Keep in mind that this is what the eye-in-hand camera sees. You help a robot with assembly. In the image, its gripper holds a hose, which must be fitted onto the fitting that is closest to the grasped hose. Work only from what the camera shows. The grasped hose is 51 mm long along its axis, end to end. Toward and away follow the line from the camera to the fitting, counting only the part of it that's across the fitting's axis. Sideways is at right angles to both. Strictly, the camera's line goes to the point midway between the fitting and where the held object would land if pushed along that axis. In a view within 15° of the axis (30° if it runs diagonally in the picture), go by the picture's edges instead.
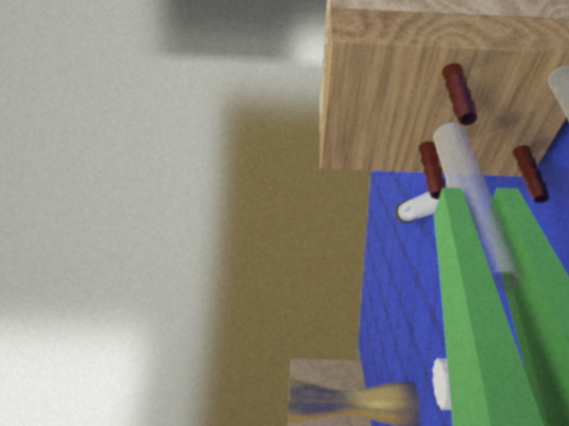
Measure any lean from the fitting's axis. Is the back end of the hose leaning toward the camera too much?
Yes
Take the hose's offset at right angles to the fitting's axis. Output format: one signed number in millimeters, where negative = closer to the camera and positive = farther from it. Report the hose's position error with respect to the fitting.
2.8
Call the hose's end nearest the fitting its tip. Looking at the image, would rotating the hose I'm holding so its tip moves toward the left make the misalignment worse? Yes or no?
Yes
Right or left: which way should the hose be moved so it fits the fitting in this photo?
right
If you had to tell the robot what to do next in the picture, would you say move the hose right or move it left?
I'd say move it right.
